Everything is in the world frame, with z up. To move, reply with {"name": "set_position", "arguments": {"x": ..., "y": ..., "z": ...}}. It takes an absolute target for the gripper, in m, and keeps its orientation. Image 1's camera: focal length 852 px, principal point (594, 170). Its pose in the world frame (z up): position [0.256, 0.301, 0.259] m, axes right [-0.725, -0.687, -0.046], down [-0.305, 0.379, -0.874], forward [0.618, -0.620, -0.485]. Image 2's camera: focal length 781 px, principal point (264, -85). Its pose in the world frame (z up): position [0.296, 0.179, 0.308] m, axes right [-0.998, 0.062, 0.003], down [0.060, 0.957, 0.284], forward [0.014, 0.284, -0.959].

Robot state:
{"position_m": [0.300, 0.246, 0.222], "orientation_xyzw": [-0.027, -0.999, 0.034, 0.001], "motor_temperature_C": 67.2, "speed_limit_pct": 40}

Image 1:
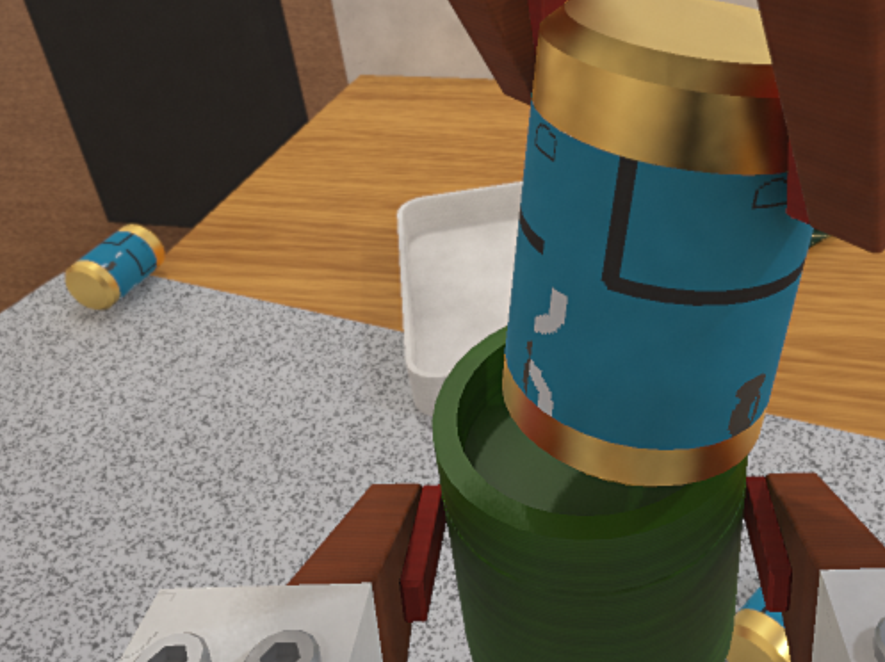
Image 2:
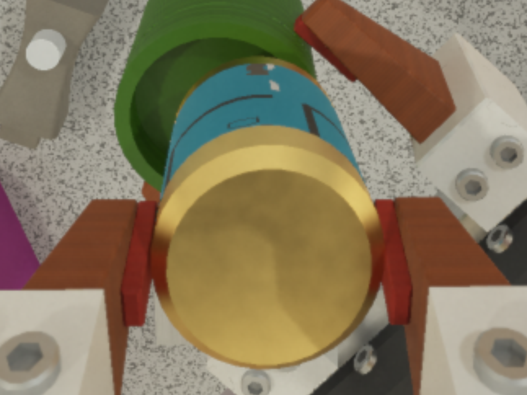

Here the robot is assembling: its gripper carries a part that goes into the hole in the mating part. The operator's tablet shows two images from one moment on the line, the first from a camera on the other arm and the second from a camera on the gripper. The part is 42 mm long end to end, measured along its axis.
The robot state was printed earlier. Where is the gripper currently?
[0.300, 0.246, 0.222]

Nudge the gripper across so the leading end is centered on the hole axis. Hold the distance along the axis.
{"name": "set_position", "arguments": {"x": 0.307, "y": 0.245, "z": 0.222}}

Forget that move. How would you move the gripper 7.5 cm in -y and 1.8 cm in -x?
{"name": "set_position", "arguments": {"x": 0.282, "y": 0.171, "z": 0.222}}

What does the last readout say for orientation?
[-0.027, -0.999, 0.034, 0.001]
